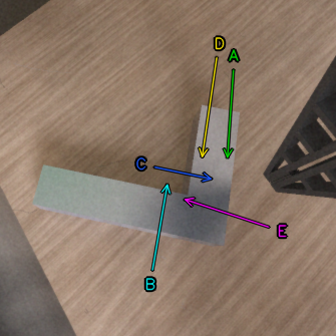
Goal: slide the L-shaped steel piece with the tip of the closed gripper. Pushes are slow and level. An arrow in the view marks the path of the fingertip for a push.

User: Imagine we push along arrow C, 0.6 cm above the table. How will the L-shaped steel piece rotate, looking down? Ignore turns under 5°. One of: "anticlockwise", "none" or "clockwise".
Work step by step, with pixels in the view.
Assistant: The push goes from (154, 167) to (210, 178).
In the view, it goes mostly right.
The center of mass is at (158, 189).
The push's line passes above the center of mass.
Pushing right, above the center of mass, turns it clockwise.
Answer: clockwise
